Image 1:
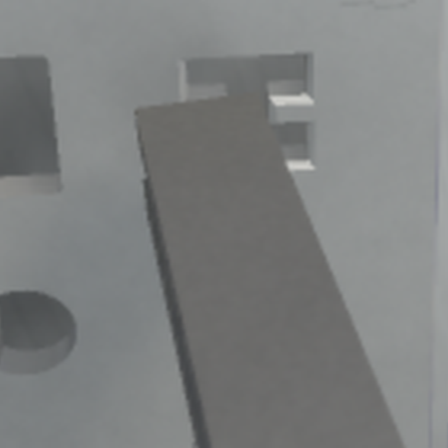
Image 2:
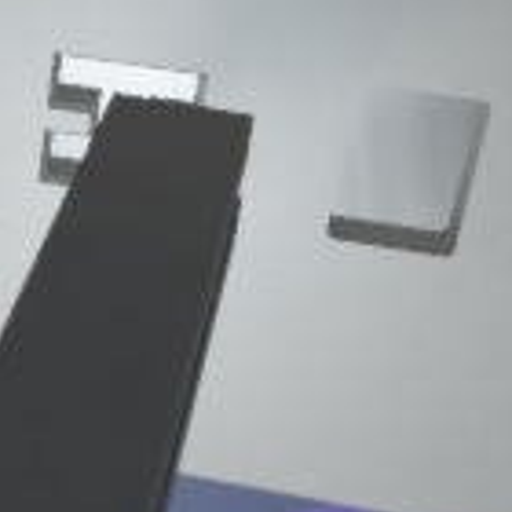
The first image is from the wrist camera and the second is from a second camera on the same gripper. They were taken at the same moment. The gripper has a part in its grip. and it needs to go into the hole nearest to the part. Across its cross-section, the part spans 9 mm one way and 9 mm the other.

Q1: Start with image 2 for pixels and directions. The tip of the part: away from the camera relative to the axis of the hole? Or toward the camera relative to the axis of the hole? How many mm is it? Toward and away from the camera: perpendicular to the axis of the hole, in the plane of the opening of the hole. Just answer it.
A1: 0 mm
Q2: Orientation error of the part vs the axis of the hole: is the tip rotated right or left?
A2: Right
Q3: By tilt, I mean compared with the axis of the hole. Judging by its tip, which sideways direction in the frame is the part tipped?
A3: Right
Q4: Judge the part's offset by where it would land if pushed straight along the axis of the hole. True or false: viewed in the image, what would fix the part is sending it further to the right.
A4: False
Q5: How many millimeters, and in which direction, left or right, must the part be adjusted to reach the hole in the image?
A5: 4 mm, left
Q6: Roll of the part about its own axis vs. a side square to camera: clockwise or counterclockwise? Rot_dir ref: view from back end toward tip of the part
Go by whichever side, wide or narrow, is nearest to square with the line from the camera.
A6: Counterclockwise
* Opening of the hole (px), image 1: (248, 115)
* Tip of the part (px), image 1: (201, 151)
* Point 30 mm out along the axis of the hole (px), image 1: (270, 339)
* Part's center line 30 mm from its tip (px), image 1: (275, 394)
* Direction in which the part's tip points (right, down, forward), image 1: [-0.32, -0.41, 0.85]
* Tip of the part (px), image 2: (175, 162)
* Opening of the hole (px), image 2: (120, 129)
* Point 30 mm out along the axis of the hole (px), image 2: (86, 390)
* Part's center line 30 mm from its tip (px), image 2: (81, 431)
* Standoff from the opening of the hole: 5 mm
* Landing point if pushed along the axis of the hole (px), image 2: (177, 130)
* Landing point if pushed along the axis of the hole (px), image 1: (200, 124)
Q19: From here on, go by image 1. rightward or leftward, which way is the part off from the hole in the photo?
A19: leftward
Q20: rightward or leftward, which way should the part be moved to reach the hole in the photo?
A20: rightward
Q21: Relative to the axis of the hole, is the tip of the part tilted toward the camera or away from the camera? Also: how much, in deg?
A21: Toward, 0.4°
